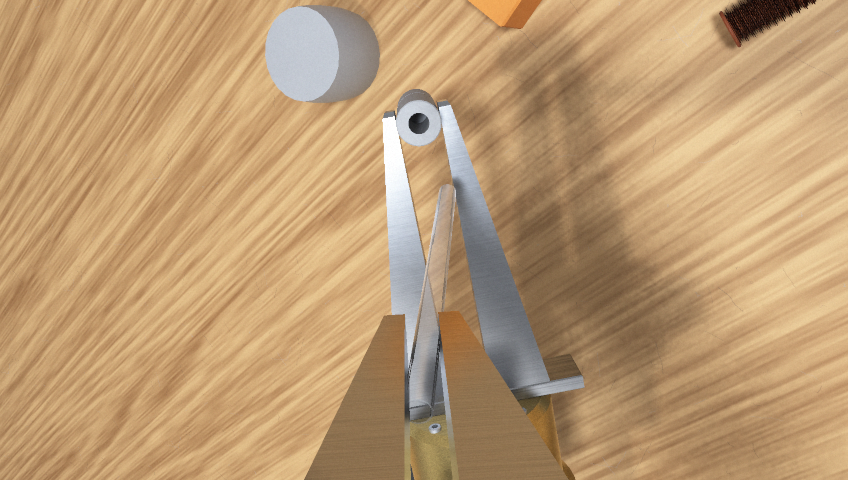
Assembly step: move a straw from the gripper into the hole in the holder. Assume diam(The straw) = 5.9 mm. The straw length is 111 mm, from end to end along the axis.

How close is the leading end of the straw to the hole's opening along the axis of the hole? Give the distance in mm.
Can't tell exactly from nearly end-on: roughly 6 to 31 mm. A side view would help.

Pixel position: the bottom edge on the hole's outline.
[418, 134]

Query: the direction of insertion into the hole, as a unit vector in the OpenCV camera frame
[-0.03, -0.31, 0.95]

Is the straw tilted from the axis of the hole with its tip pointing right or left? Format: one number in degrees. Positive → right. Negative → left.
6

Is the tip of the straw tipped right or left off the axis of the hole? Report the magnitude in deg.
right, 6 degrees

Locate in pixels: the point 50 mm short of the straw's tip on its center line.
[438, 259]

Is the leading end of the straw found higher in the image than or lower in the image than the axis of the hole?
lower

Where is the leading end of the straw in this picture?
[447, 192]

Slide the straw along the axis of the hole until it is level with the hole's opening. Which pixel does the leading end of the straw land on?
[444, 180]

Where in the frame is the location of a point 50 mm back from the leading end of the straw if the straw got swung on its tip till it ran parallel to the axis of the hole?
[459, 236]

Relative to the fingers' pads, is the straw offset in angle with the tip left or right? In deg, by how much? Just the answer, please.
right, 7 degrees

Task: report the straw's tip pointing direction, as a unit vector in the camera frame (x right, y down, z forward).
[0.09, -0.43, 0.90]

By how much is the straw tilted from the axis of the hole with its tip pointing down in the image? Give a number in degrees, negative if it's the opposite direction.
-8

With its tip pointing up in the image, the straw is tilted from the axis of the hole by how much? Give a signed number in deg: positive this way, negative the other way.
8

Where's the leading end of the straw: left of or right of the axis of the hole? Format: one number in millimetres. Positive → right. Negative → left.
9

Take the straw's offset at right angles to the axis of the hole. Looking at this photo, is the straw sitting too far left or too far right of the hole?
It's sitting too far right.

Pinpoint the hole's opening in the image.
[418, 123]

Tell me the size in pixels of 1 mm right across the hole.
2.8

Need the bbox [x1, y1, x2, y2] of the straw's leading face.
[438, 184, 456, 200]
